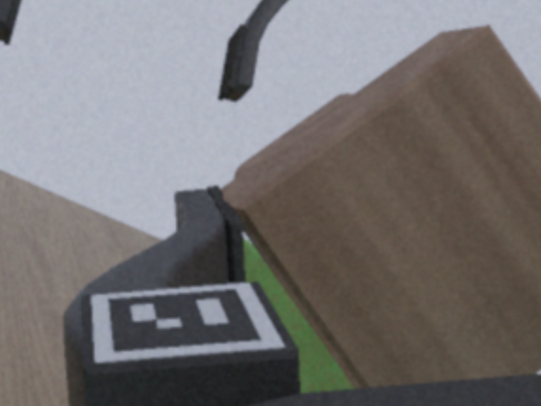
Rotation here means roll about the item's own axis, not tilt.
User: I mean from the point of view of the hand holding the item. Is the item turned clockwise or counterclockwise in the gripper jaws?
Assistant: Counterclockwise

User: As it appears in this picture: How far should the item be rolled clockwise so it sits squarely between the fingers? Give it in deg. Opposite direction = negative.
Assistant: 31

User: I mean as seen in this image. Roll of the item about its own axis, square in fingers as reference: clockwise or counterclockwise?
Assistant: Counterclockwise
